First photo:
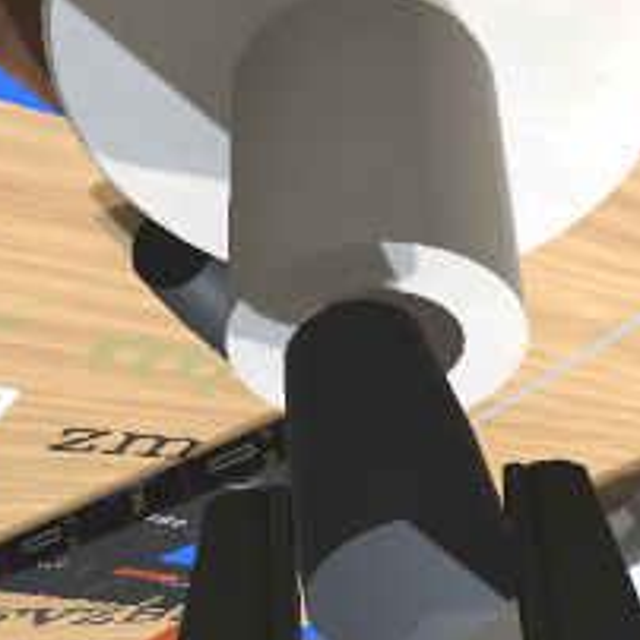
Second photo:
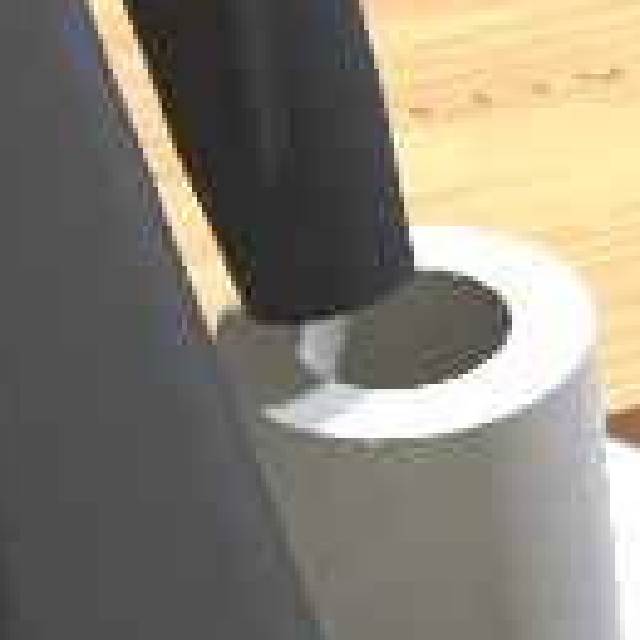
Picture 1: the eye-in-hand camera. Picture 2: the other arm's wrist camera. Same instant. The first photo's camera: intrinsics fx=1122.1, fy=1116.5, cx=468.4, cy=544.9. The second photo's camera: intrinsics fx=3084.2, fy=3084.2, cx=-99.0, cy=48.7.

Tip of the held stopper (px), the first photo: [356, 358]
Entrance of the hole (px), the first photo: [379, 346]
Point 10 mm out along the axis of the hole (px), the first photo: [384, 429]
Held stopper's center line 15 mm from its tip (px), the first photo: [385, 470]
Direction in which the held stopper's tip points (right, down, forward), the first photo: [-0.23, -0.75, 0.62]
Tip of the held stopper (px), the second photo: [329, 286]
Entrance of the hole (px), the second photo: [401, 327]
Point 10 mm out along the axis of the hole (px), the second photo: [388, 220]
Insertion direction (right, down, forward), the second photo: [0.18, 0.87, 0.46]
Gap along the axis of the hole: 5 mm
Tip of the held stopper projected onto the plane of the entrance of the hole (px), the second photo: [336, 338]
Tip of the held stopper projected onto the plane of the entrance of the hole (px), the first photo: [354, 317]
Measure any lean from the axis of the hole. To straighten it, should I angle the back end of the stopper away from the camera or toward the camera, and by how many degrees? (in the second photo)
Toward the camera, 12 degrees
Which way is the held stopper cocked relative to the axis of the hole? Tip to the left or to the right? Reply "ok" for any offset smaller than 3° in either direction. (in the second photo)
Right
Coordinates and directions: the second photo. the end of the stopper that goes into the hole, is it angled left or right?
right
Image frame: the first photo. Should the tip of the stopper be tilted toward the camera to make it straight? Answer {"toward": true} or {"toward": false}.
{"toward": true}
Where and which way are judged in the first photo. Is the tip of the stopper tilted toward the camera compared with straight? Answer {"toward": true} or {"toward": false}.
{"toward": false}
